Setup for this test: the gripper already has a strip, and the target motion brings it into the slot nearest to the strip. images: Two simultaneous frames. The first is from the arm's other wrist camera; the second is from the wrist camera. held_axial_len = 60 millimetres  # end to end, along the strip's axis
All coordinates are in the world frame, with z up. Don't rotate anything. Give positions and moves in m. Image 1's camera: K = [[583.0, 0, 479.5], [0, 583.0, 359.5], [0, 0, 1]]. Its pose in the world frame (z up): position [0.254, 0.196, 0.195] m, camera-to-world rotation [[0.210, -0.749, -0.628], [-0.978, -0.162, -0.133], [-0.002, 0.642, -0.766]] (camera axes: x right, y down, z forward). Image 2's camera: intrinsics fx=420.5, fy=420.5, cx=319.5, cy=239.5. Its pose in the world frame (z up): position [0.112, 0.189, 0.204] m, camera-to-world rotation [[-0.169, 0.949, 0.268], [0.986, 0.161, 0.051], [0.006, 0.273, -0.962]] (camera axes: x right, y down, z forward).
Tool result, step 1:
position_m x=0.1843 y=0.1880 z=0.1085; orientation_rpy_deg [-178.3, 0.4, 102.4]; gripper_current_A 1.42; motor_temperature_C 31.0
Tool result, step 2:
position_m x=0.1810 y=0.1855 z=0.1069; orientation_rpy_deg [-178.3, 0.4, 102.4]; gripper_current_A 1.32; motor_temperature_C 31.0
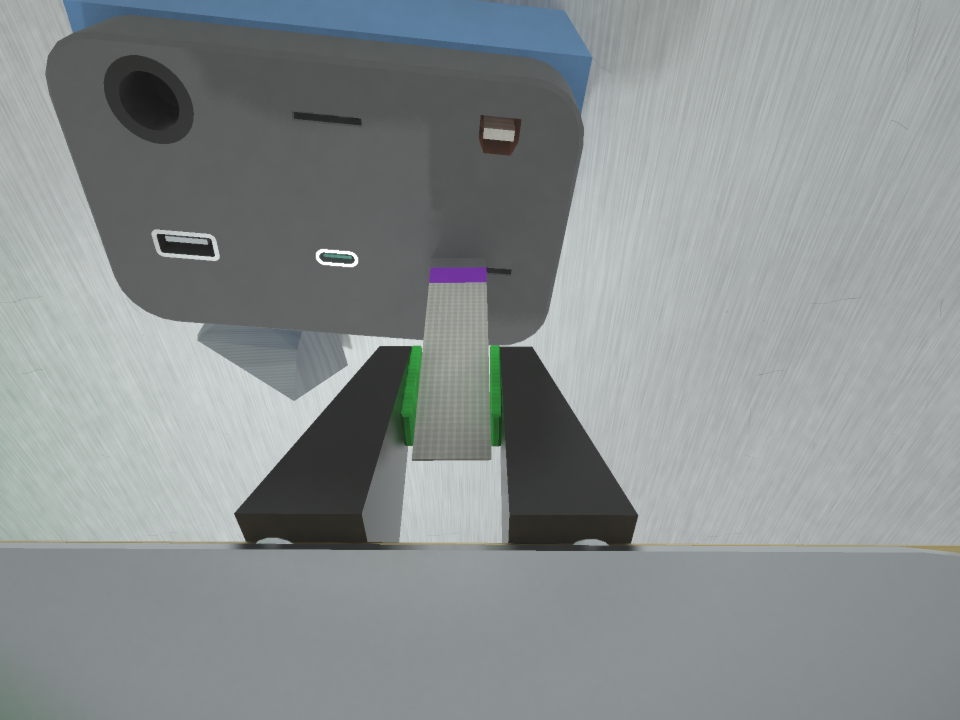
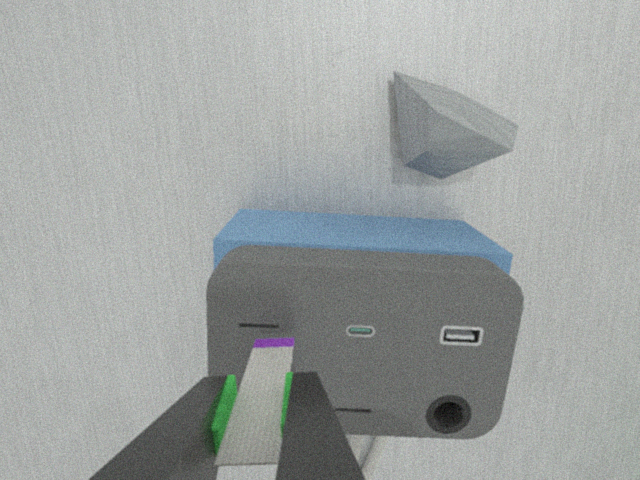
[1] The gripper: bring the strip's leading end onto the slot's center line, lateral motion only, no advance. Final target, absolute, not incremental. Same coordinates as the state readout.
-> x=0.1792 y=0.1791 z=0.1069
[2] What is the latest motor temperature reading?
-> 31.0 C
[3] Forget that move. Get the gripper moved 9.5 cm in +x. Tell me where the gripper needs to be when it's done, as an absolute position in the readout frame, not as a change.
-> x=0.2760 y=0.1855 z=0.1069
